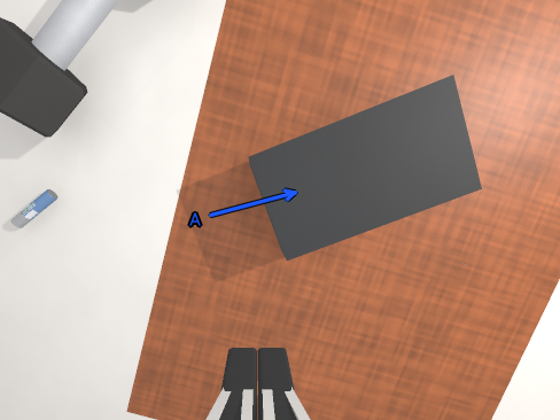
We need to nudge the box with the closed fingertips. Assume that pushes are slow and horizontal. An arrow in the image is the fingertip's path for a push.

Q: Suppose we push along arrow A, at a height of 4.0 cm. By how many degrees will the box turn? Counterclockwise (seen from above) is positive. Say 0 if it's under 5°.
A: 0
